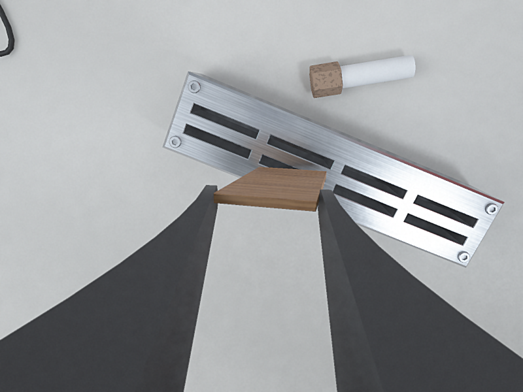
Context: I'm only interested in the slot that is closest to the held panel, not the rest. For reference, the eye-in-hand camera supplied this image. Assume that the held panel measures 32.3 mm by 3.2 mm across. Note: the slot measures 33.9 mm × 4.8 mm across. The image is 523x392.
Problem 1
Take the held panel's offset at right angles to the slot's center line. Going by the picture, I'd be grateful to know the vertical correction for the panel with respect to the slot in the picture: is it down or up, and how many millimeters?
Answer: Down, 1.4 mm
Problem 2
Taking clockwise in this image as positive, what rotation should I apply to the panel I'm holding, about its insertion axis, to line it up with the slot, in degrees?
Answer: +20°
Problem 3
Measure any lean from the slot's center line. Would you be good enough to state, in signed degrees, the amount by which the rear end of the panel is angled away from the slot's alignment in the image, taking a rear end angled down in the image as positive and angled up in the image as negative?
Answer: -4°
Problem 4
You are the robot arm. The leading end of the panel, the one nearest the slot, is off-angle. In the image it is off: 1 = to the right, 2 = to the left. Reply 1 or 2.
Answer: 1
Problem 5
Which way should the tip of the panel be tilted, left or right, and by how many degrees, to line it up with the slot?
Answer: Left, 10 degrees
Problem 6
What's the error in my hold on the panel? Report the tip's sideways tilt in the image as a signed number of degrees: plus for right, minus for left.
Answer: 10°
